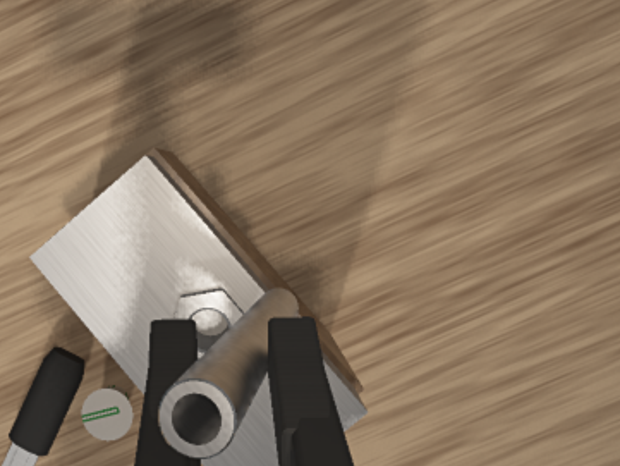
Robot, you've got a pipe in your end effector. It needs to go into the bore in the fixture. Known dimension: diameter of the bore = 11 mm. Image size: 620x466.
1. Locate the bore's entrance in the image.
(208,330)
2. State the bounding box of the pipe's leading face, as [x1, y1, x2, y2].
[259, 287, 298, 326]
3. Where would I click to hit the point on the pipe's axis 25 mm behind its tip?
(269,319)
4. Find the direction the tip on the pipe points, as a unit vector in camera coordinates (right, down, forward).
[0.27, 0.05, 0.96]
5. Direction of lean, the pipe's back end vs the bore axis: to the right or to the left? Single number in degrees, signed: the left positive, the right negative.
8
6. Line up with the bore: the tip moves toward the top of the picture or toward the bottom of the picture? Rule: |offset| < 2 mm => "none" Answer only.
Down
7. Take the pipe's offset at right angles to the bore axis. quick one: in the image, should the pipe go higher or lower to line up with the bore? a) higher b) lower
b
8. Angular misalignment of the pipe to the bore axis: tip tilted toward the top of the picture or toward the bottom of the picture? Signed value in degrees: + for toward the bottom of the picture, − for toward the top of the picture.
3
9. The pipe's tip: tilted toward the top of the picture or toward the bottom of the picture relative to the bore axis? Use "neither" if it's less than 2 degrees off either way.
Down
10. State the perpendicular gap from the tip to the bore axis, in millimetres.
19.7
